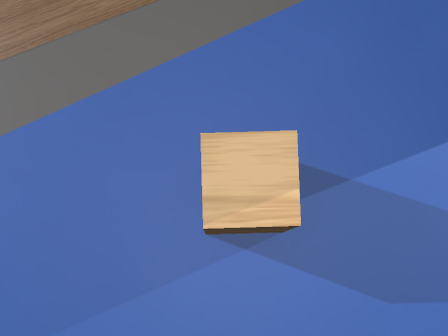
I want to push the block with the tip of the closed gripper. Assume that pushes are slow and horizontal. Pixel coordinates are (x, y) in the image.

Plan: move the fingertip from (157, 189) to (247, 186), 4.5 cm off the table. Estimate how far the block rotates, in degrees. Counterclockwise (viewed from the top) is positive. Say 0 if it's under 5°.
0
